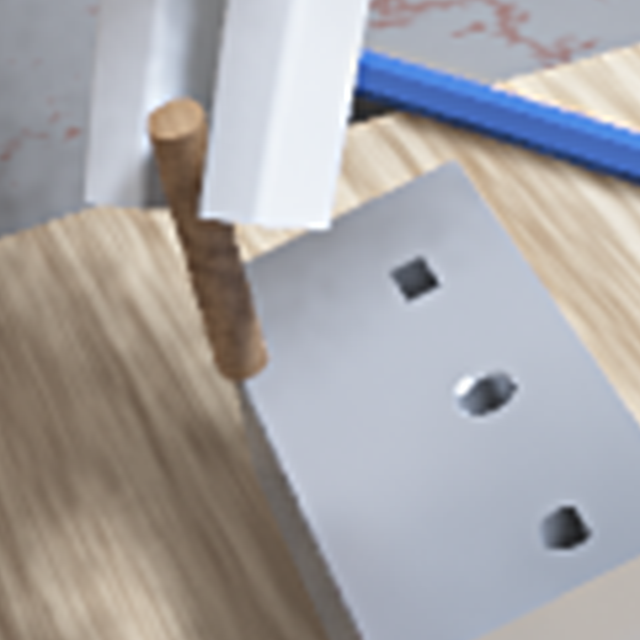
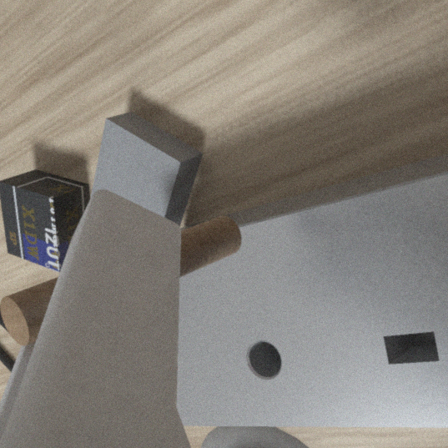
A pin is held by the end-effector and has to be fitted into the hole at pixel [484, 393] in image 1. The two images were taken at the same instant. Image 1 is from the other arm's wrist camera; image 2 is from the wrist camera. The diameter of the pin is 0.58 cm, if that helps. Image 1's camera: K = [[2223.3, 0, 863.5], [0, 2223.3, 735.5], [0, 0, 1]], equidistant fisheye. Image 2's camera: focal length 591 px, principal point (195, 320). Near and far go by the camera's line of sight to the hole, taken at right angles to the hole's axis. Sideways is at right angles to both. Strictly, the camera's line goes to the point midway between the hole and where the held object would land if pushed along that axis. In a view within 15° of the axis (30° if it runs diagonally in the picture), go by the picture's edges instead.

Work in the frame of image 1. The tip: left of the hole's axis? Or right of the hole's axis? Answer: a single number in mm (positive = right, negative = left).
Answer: -22.4
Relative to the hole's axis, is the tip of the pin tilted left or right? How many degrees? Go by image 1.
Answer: 8° left
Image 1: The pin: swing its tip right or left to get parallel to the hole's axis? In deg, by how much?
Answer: 8° right
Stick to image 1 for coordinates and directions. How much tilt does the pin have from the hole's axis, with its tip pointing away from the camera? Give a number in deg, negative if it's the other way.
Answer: +11
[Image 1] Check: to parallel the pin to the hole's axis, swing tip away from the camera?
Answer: No
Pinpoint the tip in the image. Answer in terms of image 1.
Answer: (242, 361)
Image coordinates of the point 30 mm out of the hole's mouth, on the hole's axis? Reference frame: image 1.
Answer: (395, 179)
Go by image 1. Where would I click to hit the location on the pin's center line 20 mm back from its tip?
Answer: (204, 228)
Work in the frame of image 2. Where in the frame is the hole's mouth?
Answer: (263, 360)
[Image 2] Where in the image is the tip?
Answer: (226, 235)
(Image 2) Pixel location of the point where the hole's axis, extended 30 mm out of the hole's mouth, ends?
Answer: (150, 418)
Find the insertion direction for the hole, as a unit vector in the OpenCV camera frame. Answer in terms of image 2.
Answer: [0.60, -0.22, 0.77]
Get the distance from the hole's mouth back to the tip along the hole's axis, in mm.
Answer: 13.3
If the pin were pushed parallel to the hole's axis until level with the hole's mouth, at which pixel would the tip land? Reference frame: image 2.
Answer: (272, 226)
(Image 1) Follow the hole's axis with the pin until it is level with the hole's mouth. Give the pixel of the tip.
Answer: (287, 448)
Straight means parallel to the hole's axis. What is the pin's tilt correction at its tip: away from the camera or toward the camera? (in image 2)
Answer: The tip needs 12° away from the camera.
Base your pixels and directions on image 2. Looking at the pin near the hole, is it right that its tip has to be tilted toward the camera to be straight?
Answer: No
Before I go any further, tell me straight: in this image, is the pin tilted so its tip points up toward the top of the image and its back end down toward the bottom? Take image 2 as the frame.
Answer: Yes
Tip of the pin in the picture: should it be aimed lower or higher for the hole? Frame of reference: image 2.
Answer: lower
